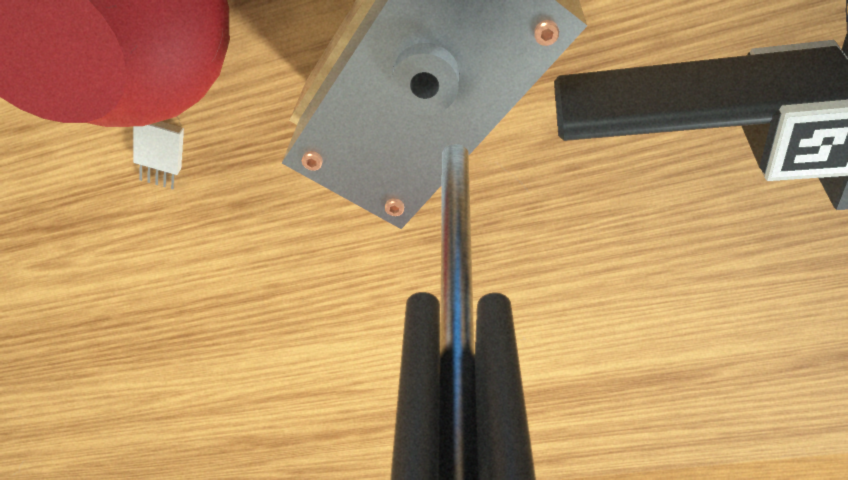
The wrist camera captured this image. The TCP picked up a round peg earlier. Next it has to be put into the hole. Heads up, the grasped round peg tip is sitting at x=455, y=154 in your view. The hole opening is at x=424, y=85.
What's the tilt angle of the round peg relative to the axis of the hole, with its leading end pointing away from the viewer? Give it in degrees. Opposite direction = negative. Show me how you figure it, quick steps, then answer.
Leading end at x=455, y=154
50 mm back along its center line: x=457, y=385
If it were straight, that would be at x=445, y=357
The difference has a component of 30.1 px away from the viewer
At about 4.15 px/mm, that's 30.1 / 4.15 = 7.3 mm
Its back end leans asin(7.3 / 50) = 8° that way, so its leading end points toward the viewer
Answer: -8
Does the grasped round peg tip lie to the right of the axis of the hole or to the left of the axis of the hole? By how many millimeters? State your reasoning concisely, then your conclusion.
Leading end at x=455, y=154, hole at x=424, y=85
Gap along the axis ≈ 9.7 mm
Pushed straight in, it lands at x=456, y=128
Its miss has a component of 35.4 px to the right
Scale that way ≈ 4.84 px/mm
Offset = 35.4 / 4.84 = 7.3 mm
Answer: 7.3 mm right
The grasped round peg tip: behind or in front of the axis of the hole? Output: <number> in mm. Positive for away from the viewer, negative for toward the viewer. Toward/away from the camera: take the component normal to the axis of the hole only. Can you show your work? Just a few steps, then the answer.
Leading end at x=455, y=154, hole at x=424, y=85
Gap along the axis ≈ 9.7 mm
Pushed straight in, it lands at x=456, y=128
Its miss has a component of 39.6 px away from the viewer
Scale that way ≈ 4.29 px/mm
Offset = 39.6 / 4.29 = 9.2 mm
Answer: +9.2
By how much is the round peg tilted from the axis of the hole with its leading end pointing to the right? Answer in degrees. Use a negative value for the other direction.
-3
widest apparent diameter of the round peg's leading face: 27 px
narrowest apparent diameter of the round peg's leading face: 20 px
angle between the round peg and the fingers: 18 deg
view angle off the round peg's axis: 43 deg
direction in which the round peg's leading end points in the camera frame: [0.03, -0.77, 0.63]
